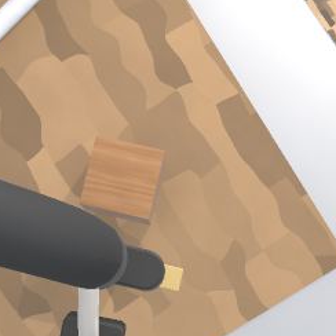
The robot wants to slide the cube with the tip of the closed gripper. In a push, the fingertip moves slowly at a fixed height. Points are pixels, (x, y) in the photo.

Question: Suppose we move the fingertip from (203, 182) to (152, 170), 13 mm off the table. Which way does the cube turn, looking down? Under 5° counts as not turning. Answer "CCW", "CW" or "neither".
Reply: CCW
